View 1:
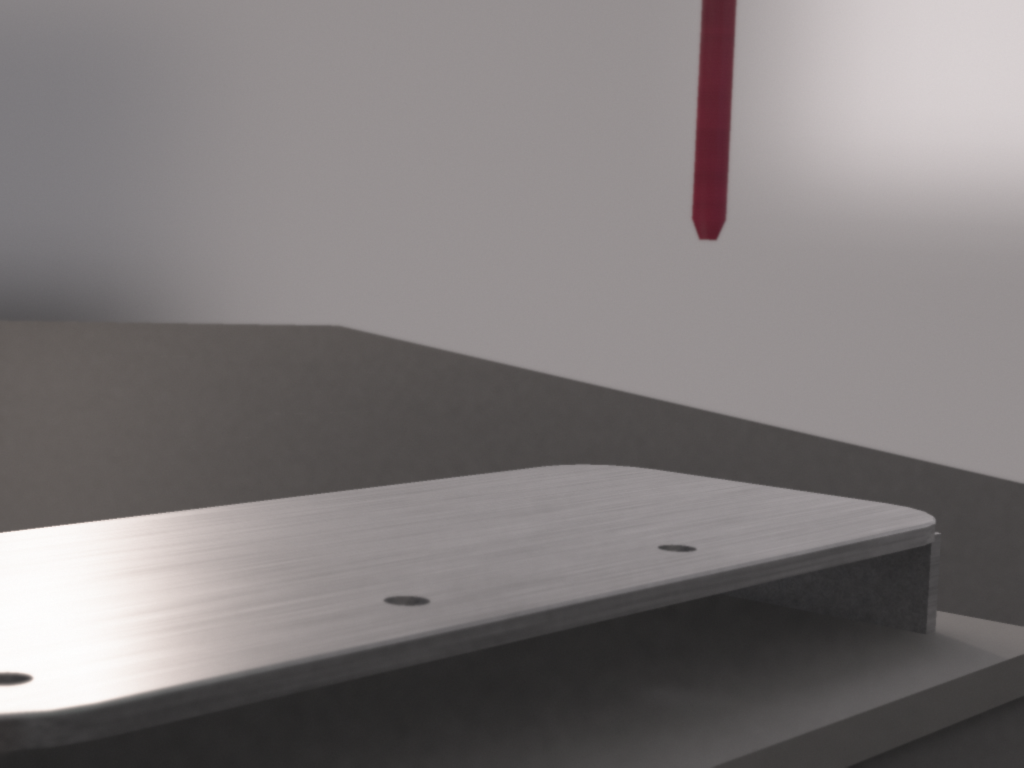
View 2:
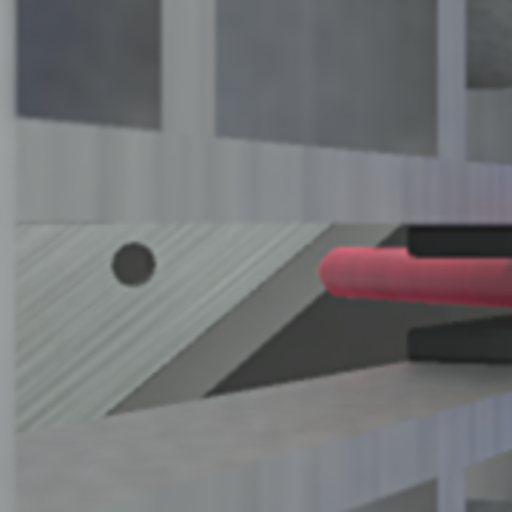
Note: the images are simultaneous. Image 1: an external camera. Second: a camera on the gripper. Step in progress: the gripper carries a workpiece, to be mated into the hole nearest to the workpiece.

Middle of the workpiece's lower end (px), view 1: (708, 240)
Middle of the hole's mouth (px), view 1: (677, 548)
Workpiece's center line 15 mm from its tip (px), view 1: (713, 123)
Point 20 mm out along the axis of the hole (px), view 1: (684, 396)
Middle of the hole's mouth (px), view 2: (133, 264)
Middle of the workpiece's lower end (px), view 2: (328, 271)
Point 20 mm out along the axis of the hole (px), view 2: (210, 268)
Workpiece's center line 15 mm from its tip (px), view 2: (413, 275)
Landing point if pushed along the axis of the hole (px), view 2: (153, 262)
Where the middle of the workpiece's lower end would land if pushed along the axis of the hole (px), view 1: (693, 548)
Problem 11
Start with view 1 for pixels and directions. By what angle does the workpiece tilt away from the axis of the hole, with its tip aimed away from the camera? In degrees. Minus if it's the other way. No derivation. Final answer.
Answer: 0
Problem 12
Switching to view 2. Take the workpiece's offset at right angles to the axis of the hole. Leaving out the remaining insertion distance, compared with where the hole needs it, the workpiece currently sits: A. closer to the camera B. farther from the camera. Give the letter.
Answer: B
